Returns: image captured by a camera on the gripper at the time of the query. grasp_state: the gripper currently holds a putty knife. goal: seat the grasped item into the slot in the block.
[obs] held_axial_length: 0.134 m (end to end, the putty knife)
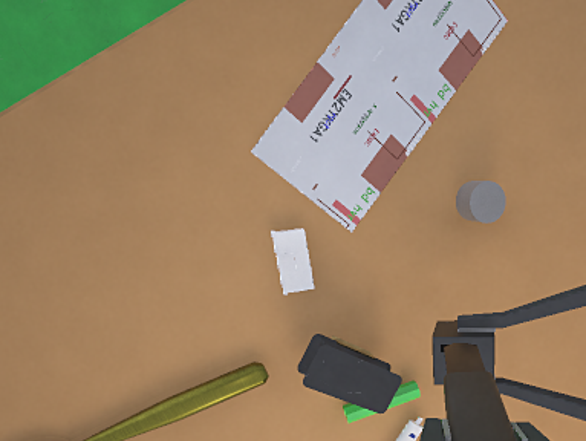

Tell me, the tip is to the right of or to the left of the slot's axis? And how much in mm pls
0.3 mm right
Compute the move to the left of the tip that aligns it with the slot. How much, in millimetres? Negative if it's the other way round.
0.3
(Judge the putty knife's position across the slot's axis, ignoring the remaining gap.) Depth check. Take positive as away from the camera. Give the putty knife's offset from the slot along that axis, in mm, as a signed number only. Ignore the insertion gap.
-5.0
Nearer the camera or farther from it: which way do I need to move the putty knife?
Farther from it.
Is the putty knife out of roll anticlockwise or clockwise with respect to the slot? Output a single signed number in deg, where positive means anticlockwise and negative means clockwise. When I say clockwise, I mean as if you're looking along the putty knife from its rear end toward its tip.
0
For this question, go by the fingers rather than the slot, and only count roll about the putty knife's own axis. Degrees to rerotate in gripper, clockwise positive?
+5°
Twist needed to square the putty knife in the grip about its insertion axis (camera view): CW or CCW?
CW
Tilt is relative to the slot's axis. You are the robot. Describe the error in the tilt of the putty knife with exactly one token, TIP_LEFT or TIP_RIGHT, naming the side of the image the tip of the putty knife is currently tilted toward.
TIP_LEFT
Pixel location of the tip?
[459, 343]
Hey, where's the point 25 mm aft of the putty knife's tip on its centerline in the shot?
[463, 358]
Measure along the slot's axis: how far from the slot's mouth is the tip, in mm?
Can't tell exactly from this far: roughly 2 to 30 mm. A closer look would settle it.
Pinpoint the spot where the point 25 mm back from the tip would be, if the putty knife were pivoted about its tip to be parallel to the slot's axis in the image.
[458, 358]
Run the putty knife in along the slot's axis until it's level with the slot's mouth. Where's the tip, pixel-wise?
[460, 339]
